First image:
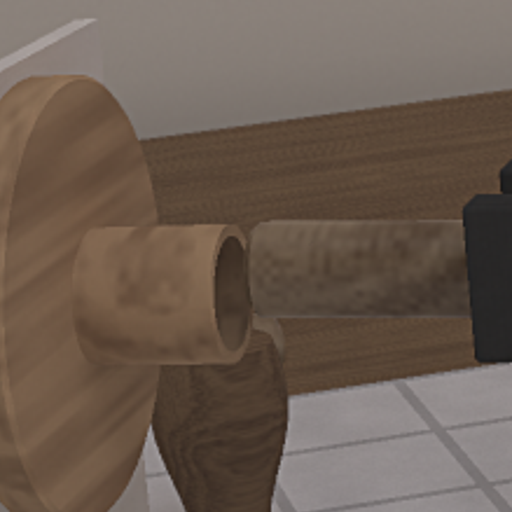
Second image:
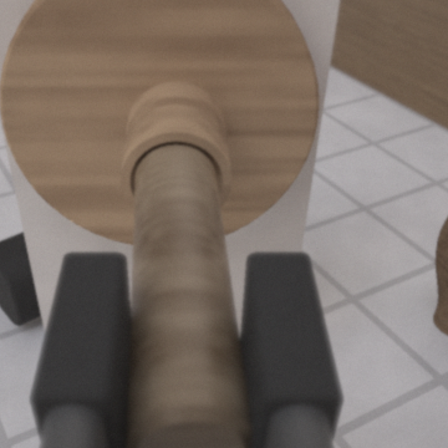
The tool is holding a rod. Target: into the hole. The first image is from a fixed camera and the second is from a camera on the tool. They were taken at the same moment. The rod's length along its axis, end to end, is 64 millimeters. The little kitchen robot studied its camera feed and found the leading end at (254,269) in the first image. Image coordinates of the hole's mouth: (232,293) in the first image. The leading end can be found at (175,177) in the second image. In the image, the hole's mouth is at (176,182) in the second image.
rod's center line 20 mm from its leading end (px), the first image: (367,269)
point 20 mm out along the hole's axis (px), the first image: (343,291)
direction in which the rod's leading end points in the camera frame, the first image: [-0.97, 0.04, 0.24]
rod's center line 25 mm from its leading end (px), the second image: (179,255)
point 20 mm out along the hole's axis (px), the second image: (176,239)
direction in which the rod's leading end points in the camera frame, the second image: [-0.04, -0.67, 0.74]
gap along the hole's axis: 4.5 mm
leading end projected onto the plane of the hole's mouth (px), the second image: (175,166)
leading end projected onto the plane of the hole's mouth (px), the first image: (229,270)

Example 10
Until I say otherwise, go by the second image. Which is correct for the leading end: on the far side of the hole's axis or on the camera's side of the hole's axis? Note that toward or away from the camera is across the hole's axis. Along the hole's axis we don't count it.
camera's side

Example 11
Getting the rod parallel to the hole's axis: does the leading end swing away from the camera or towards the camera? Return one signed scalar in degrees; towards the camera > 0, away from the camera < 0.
-1.4

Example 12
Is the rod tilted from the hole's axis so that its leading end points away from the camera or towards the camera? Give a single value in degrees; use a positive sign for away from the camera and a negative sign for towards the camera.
-1.4

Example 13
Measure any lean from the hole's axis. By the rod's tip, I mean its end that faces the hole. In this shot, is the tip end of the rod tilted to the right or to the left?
It's tilted to the left.

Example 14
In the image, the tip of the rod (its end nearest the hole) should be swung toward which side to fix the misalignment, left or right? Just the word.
right

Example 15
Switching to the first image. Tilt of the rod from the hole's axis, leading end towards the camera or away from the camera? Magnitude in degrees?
1.9° towards

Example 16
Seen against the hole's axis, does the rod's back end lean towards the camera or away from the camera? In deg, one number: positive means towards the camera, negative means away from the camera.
-1.9
